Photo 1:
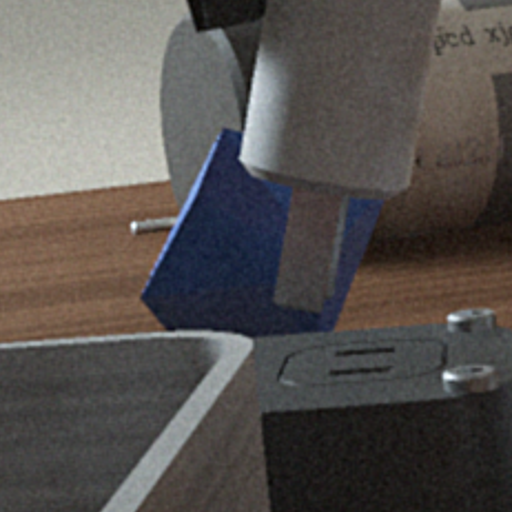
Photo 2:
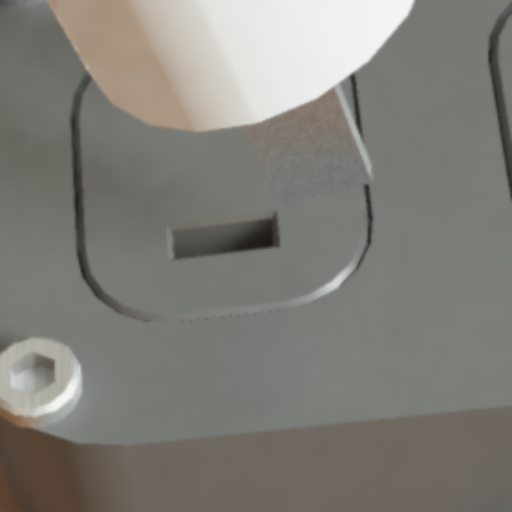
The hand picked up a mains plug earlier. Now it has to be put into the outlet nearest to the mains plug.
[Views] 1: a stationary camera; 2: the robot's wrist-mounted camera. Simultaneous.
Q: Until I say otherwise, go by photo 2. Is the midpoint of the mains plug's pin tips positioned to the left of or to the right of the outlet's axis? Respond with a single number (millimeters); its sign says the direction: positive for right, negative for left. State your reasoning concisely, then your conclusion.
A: Tip at (321, 112), outlet at (216, 165)
Gap along the axis ≈ 7.8 mm
Pushed straight in, it lands at (319, 185)
Its miss has a component of 103.0 px right
Scale that way ≈ 13.72 px/mm
Offset = 103.0 / 13.72 = 7.5 mm
So: 7.5

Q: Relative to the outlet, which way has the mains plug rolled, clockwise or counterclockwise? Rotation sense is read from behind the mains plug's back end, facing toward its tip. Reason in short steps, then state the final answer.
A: Across its tip, its midline runs from (277, 125) to (366, 99)
Matched to the outlet, that would run from (277, 126) to (366, 98)
So it's rolled about 2° clockwise
So: clockwise

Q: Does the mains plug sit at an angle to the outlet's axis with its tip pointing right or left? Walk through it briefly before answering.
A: Tip at (321, 112)
10 mm back along its center line: (281, 17)
If it were straight, that would be at (323, 5)
The difference has a component of 42.2 px left
At about 15.98 px/mm, that's 42.2 / 15.98 = 2.6 mm
Its back end leans asin(2.6 / 10) = 15° that way, so its tip points right
So: right

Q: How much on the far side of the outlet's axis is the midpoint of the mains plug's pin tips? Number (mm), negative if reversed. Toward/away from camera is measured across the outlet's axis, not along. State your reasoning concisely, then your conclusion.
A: Photo 2: tip at (321, 112), outlet at (216, 165)
Photo 1: tip at (303, 301), outlet at (363, 361)
Let g be the gap along the axis, d the offset away from photo 2's camera, and s the offset to the right in photo 2
s ≈ 7.5 mm
In photo 2 it looks 2.7 mm out along the axis: 0.63 g + 0.78 d - 0.03 s = 2.7
In photo 1 it looks 8.4 mm out along the axis: 0.98 g - 0.19 d + 0.02 s = 8.4
Solving: g = 7.9 mm, d = -2.6 mm
So: -2.6
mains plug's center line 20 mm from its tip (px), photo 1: (328, 152)
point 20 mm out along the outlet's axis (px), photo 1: (348, 208)
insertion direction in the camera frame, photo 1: [0.10, 0.99, 0.03]
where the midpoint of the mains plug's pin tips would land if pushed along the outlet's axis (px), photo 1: (309, 360)
